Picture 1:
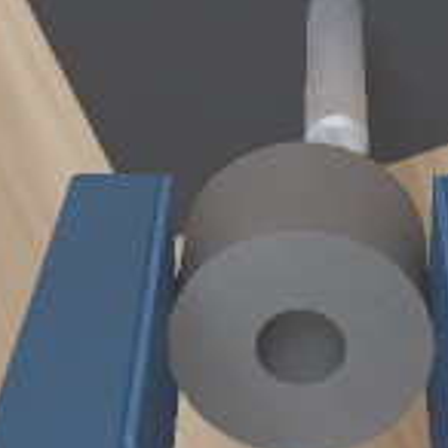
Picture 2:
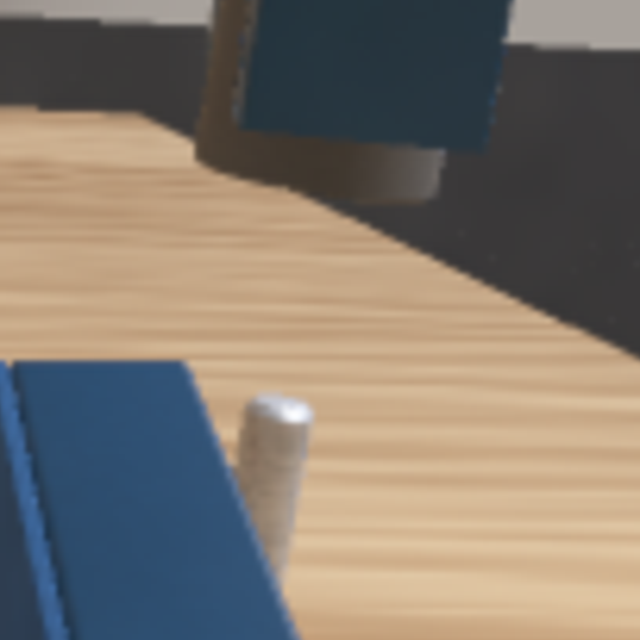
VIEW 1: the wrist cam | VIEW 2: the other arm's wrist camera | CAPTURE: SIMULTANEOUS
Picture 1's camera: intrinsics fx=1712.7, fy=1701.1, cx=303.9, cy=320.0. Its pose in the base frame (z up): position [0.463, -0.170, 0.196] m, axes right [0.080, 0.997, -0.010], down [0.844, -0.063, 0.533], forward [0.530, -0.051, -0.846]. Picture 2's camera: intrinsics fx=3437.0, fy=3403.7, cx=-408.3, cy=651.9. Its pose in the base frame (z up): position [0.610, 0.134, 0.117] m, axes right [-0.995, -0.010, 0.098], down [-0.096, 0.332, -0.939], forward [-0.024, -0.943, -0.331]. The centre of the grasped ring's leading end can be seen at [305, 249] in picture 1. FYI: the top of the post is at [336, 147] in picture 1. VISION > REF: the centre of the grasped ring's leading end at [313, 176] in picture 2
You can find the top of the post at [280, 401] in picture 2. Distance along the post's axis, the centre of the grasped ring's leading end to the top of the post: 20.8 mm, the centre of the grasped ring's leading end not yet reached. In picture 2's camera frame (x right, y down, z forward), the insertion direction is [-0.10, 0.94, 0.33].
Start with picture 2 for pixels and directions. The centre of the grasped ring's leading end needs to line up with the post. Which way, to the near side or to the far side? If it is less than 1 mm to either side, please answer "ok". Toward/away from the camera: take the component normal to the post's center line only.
near side

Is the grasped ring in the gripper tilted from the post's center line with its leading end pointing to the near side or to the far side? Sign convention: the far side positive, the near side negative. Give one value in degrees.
-1
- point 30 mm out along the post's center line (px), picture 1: [338, 300]
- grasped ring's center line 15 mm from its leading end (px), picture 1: [301, 335]
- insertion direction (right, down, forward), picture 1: [0.01, -0.53, 0.85]
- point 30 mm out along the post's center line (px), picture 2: [335, 82]
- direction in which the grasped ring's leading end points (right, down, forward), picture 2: [-0.12, 0.94, 0.32]
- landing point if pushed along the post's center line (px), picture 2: [275, 393]
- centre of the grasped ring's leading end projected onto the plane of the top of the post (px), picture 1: [307, 148]
